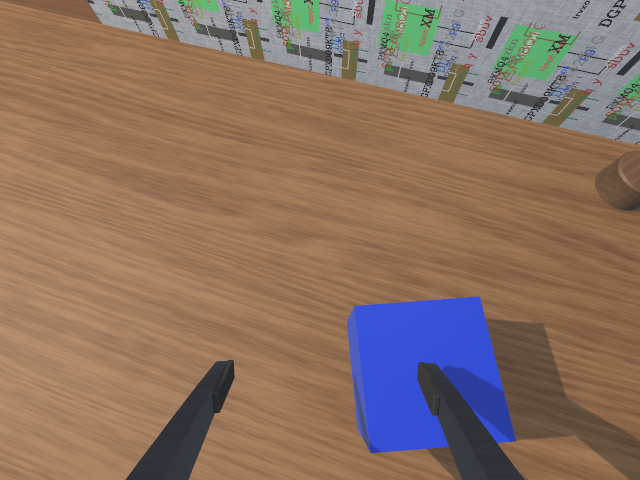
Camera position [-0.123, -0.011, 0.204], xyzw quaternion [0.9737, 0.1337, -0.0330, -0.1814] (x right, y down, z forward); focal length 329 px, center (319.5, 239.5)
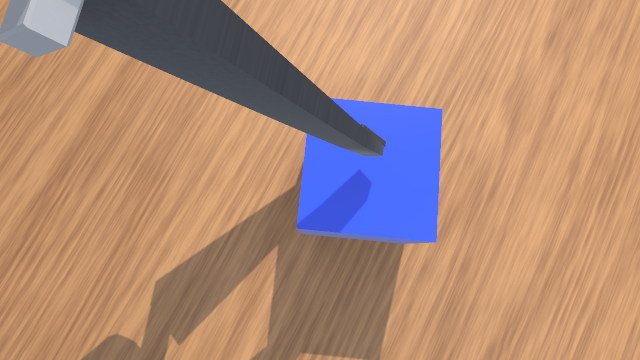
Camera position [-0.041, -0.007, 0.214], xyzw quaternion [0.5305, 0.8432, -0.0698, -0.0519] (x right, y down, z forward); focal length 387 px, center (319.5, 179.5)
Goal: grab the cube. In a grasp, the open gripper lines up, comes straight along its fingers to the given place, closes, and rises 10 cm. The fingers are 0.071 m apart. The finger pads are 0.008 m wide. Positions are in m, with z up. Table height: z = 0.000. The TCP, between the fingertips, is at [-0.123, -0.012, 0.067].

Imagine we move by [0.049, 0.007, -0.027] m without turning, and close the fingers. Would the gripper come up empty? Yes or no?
No

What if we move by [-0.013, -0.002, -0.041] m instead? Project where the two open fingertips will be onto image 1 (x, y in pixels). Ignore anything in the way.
[230, 365] and [370, 367]

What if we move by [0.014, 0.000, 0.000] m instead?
[269, 379] and [454, 381]
